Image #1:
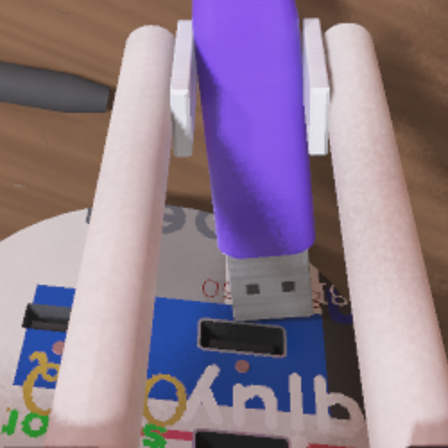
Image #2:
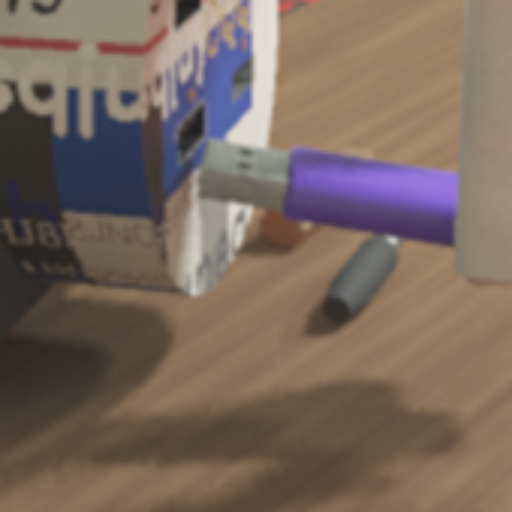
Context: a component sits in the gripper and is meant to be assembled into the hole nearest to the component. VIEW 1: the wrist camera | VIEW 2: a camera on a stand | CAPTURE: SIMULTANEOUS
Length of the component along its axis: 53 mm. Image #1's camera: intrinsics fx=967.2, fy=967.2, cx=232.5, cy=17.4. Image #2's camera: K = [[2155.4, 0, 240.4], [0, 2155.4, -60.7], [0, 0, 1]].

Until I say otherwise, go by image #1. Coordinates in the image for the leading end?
[273, 310]
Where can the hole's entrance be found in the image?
[242, 337]
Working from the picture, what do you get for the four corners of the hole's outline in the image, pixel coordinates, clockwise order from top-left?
[201, 319], [283, 328], [284, 355], [199, 347]
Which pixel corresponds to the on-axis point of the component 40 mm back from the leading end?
[249, 70]
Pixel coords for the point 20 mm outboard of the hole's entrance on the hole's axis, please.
[262, 240]
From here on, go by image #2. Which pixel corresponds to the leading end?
[201, 167]
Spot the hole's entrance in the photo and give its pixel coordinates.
[191, 131]
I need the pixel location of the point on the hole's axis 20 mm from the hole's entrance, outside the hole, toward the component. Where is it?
[330, 142]
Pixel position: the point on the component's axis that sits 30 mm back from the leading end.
[415, 203]
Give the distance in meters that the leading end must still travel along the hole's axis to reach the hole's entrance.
0.0028 m
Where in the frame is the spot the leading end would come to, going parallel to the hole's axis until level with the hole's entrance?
[182, 165]
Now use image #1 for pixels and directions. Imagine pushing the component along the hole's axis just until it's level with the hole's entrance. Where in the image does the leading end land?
[270, 322]
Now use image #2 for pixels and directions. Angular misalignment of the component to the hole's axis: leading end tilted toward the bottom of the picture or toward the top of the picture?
up
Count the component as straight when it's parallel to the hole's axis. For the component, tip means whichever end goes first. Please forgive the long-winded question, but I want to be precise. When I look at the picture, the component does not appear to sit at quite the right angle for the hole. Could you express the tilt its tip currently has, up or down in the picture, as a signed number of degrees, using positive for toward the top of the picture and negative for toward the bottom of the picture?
+5°
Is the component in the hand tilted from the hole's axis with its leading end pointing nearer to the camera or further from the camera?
nearer
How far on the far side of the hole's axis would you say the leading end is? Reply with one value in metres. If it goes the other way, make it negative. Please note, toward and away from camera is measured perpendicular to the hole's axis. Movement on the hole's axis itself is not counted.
-0.0029
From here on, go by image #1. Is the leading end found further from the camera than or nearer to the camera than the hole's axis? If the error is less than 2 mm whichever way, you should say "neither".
further
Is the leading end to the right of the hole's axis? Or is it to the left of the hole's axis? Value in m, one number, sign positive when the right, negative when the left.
0.0037
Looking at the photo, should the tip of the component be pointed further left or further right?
It should be pointed further left.
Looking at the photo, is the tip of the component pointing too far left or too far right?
It's pointing too far right.
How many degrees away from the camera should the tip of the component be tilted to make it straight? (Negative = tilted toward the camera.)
8°
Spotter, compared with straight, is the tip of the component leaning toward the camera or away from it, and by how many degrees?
Toward the camera, 8°
